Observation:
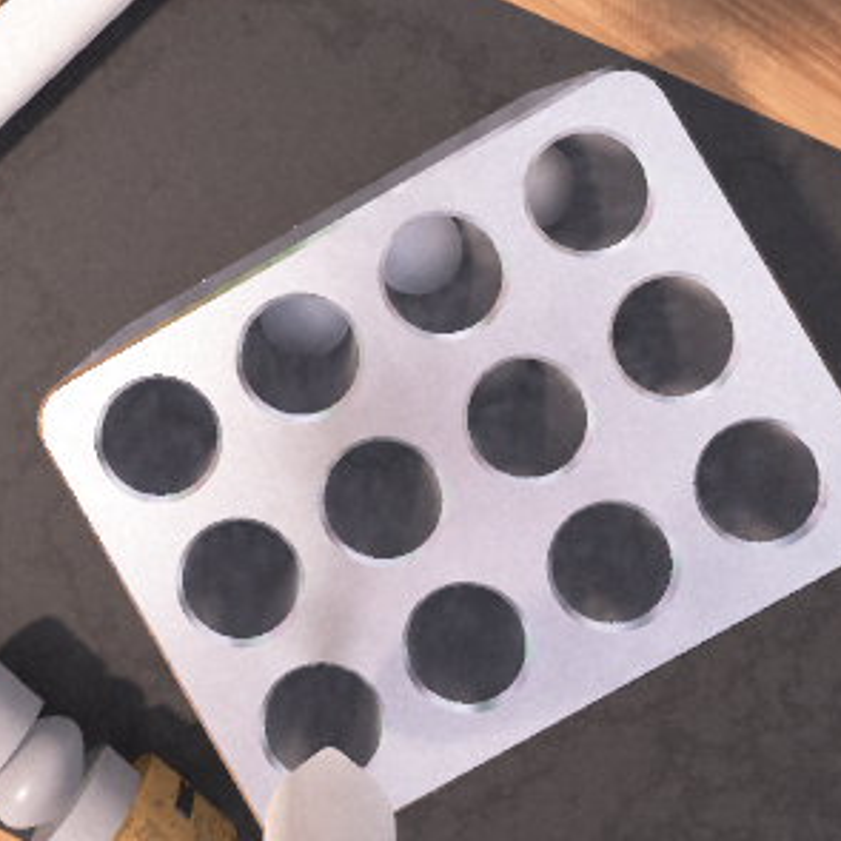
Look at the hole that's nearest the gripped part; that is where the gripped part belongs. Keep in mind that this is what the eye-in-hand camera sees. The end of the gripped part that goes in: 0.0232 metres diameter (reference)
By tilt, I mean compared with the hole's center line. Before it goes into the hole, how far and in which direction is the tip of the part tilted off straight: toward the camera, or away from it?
5° away from the camera
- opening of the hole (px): (323,727)
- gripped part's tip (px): (329,762)
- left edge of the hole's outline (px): (263,726)
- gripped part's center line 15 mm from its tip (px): (330,808)
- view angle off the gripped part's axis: 28 deg

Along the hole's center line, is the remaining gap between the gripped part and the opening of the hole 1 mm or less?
no
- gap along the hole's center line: 0.0156 m
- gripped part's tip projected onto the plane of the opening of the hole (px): (329,715)
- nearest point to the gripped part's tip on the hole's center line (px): (323,775)
